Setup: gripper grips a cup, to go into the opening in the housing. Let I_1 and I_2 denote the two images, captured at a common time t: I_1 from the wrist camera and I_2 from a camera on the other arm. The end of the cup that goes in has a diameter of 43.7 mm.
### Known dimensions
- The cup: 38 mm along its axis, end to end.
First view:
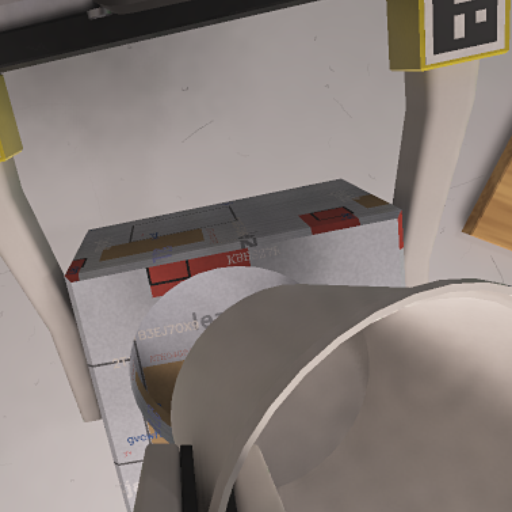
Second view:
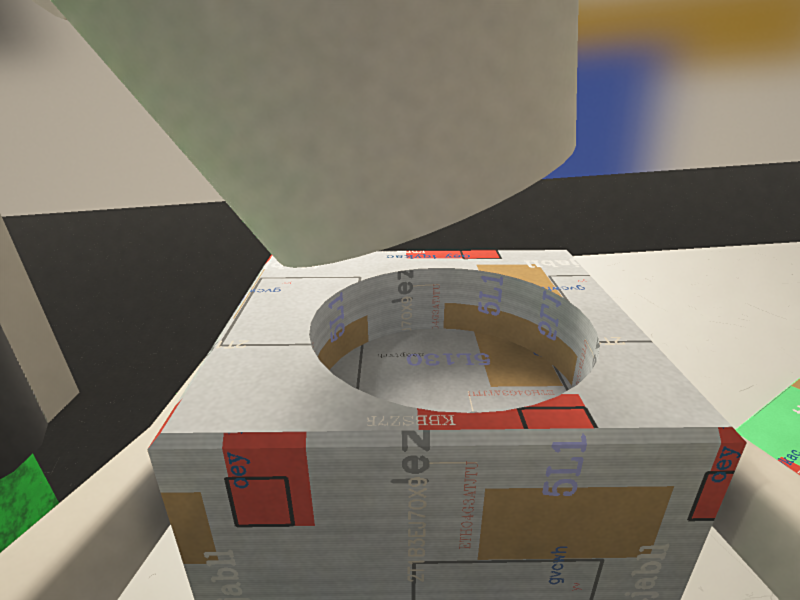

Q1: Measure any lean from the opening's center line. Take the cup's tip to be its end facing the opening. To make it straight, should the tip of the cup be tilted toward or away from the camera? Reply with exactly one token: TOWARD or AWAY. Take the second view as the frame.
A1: AWAY
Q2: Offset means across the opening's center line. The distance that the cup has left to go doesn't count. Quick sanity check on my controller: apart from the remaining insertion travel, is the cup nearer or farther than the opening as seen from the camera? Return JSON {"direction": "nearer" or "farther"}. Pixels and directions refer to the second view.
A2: {"direction": "nearer"}
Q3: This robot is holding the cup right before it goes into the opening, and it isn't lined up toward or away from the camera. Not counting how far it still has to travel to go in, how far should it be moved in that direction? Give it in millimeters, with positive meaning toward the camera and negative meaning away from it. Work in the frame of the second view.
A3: -4.1 mm
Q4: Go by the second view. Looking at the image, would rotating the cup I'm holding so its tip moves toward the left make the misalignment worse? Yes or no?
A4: No
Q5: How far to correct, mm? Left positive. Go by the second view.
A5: -5.7 mm
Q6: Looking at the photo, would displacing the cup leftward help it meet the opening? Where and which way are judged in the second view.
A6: No
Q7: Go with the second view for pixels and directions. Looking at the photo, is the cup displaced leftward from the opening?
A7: Yes
